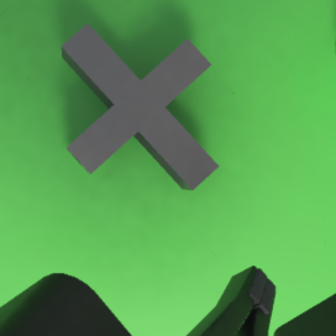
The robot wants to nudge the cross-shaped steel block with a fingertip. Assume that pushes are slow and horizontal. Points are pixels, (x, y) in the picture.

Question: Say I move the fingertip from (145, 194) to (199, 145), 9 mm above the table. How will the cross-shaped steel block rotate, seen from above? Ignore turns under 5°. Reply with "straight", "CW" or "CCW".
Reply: CCW
